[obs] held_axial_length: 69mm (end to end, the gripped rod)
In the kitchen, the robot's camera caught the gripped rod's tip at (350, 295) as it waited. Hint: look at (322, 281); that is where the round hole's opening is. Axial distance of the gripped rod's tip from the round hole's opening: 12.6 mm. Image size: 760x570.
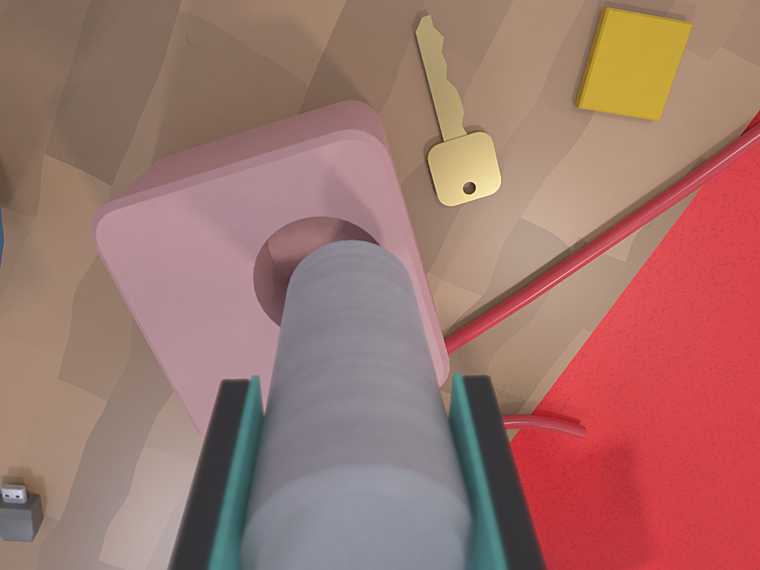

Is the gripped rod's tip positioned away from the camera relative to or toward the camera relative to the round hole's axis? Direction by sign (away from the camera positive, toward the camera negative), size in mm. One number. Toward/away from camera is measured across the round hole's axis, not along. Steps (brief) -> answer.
Tip at (350, 295), round hole at (322, 281)
Gap along the axis ≈ 12.6 mm
Pushed straight in, it lands at (351, 271)
Its miss has a component of 12.2 px toward the camera
Scale that way ≈ 3.77 px/mm
Offset = 12.2 / 3.77 = 3.2 mm
Answer: -3.2
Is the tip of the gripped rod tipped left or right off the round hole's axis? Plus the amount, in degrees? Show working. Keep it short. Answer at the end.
Tip at (350, 295)
50 mm back along its center line: (356, 452)
If it were straight, that would be at (349, 453)
The difference has a component of 7.7 px right
At about 6.99 px/mm, that's 7.7 / 6.99 = 1.1 mm
Its rear end leans asin(1.1 / 50) = 1° that way, so its tip points left
Answer: left, 1 degree
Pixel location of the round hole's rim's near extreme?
(326, 216)
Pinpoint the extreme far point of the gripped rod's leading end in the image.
(347, 340)
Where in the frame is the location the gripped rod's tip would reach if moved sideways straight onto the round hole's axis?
(319, 306)
